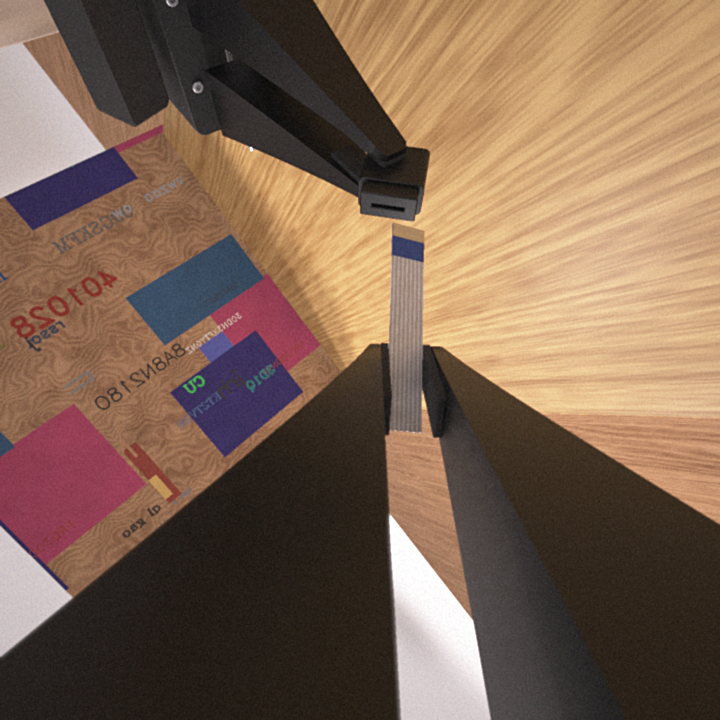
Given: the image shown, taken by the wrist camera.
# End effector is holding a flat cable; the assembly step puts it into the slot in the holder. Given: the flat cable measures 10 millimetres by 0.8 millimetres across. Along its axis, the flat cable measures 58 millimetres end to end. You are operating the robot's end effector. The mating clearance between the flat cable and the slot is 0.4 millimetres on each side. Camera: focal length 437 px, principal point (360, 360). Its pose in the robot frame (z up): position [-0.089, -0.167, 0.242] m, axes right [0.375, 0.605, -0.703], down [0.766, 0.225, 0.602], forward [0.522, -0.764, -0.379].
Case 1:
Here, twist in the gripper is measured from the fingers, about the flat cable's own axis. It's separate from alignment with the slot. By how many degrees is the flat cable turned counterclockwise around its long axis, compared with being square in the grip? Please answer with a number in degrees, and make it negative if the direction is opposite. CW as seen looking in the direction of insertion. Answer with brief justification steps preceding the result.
Across its tip, its midline runs from (392, 223) to (423, 231)
Square in the fingers, that would run from (391, 226) to (426, 227)
So it's rolled about 23° clockwise
=> -23
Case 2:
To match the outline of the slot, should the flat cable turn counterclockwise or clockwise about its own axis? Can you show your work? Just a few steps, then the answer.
Across its tip, its midline runs from (392, 223) to (423, 231)
Matched to the slot, that would run from (391, 226) to (426, 227)
So it's rolled about 23° clockwise
=> counterclockwise
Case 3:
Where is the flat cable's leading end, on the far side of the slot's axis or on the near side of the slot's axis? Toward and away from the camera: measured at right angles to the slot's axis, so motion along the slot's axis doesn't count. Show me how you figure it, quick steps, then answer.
Tip at (408, 227), slot at (387, 207)
Gap along the axis ≈ 17.6 mm
Pushed straight in, it lands at (415, 186)
Its miss has a component of 26.1 px to the near side
Scale that way ≈ 2.59 px/mm
Offset = 26.1 / 2.59 = 10.1 mm
=> near side
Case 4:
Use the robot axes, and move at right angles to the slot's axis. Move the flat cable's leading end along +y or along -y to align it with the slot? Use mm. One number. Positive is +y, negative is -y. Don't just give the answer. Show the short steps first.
Move right ≈ -7.4 mm, along [0.51, 0.65, -0.56]
Move to the far side ≈ 10.1 mm, along [0.79, -0.61, 0.01]
y: -7.4 × 0.65 + 10.1 × -0.61 = -11.0 mm
=> -11.0
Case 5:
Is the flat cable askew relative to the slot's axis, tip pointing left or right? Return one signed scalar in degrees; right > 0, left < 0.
-9
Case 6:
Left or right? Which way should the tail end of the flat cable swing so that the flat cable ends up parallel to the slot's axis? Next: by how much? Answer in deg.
left, 9°
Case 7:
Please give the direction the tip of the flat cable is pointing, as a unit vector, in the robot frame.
[-0.60, -0.37, -0.71]
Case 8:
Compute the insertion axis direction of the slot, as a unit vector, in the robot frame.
[-0.34, -0.45, -0.83]
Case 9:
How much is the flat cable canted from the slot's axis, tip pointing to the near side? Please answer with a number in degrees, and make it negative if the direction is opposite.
15
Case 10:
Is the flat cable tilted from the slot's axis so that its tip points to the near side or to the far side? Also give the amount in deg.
near side, 15°
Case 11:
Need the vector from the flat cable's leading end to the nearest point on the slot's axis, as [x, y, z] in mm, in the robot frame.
[4.3, -10.9, 4.3]
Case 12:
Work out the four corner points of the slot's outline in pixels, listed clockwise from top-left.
(371, 203), (404, 208), (403, 211), (371, 207)
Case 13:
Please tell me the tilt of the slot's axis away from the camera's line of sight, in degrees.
42°
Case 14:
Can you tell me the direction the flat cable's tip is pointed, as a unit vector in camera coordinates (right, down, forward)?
[0.05, -0.97, 0.24]
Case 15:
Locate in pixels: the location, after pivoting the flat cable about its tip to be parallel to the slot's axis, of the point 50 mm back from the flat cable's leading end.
(380, 380)
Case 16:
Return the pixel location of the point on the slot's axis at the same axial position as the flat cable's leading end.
(379, 247)
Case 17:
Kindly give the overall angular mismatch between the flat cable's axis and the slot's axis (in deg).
17°
